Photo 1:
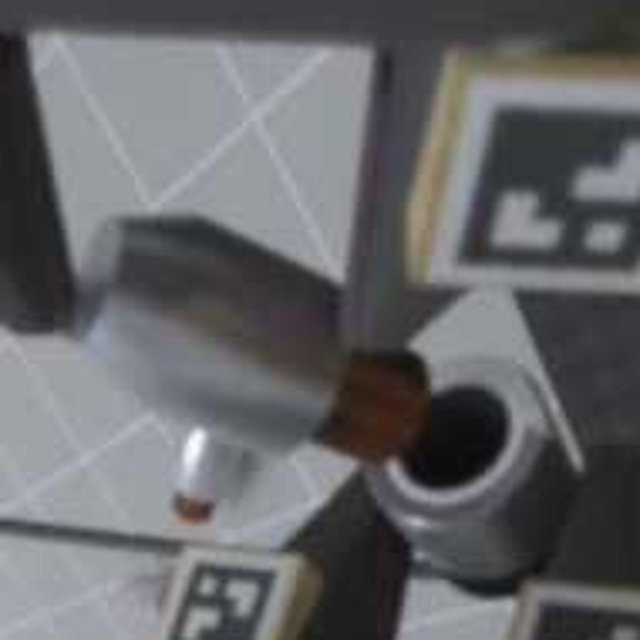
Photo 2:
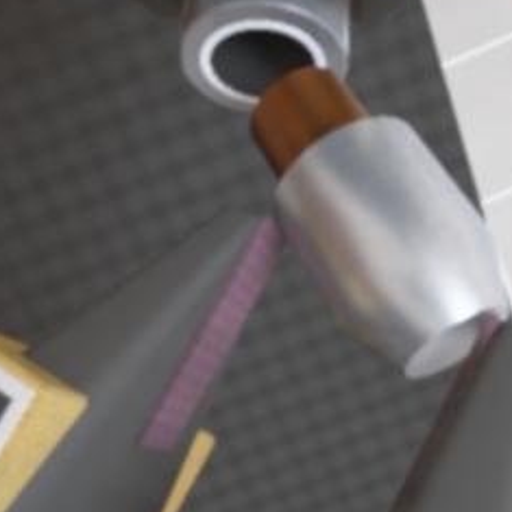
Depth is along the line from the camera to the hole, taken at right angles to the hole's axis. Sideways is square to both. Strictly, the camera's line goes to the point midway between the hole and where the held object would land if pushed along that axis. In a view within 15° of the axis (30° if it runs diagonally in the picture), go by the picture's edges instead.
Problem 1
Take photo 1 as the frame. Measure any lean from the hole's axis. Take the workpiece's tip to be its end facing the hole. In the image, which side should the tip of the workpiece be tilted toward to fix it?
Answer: Left

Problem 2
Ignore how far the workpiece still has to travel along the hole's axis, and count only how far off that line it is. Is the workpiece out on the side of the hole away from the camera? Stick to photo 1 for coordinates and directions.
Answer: Yes

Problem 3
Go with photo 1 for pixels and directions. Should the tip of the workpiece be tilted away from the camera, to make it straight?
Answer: Yes

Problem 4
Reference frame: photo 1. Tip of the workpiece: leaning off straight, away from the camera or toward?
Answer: Toward

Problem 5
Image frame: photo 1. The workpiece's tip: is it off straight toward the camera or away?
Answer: Toward, by 15°.

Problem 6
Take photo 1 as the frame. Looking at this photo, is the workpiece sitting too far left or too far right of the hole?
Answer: It's sitting too far left.

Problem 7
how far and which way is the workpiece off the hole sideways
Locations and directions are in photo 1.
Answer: 3 mm left
